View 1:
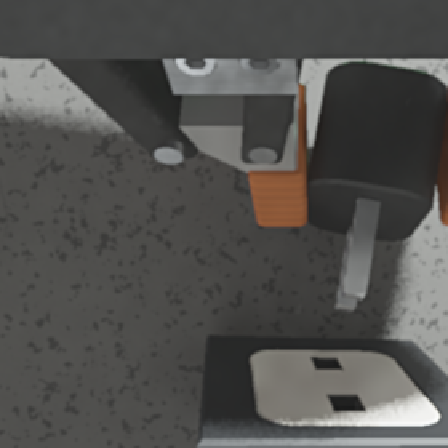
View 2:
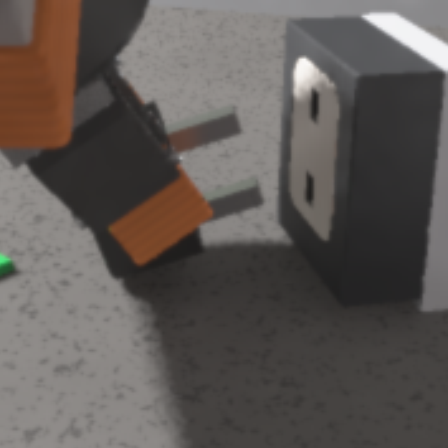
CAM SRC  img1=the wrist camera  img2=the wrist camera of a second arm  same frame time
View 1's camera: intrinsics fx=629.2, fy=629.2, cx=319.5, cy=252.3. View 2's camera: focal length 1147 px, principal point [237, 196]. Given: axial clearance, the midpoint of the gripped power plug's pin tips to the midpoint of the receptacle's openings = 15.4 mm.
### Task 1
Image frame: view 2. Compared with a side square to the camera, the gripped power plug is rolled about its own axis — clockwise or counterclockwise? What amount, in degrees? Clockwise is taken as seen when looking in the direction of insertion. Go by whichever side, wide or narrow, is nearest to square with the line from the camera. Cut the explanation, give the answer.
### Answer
33° clockwise
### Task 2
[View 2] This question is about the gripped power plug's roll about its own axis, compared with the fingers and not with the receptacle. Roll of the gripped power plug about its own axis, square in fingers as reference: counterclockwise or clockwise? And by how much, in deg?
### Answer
2° counterclockwise
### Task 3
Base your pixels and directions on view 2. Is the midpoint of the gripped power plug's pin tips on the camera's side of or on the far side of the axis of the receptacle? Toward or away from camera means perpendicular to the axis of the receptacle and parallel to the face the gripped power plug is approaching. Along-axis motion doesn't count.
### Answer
Far side
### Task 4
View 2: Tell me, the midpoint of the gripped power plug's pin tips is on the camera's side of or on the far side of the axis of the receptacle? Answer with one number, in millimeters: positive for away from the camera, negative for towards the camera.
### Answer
2.1
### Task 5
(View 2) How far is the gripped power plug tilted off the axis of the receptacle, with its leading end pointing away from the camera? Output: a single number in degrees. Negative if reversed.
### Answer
-15
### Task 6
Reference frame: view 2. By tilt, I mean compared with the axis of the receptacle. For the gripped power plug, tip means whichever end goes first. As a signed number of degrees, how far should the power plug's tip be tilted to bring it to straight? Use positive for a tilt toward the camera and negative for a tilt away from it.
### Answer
-15°
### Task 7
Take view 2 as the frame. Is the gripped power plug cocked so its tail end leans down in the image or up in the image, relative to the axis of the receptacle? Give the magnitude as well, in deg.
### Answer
14° down
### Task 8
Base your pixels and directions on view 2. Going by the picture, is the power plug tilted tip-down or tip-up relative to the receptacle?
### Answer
tip-up
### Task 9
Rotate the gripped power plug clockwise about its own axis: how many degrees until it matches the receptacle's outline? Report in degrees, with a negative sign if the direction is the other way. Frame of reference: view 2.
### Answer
-10
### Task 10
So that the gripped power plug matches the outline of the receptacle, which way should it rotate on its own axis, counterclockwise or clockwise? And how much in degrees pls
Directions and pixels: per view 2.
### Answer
10° counterclockwise
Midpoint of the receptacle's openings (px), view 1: [335, 381]
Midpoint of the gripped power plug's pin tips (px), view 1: [348, 303]
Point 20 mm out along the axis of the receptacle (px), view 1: [342, 282]
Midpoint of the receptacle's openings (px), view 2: [312, 148]
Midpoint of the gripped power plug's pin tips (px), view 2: [250, 155]
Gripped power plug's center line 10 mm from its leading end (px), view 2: [211, 167]
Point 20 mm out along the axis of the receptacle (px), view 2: [234, 153]
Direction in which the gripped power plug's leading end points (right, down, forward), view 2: [0.95, -0.30, -0.01]
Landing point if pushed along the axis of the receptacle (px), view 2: [309, 151]
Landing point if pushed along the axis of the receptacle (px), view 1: [342, 379]
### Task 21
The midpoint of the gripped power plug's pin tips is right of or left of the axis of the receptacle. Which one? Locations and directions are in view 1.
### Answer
Right
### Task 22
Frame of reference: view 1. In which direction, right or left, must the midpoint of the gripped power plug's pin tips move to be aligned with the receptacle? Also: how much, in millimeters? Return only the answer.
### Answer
1.4 mm left
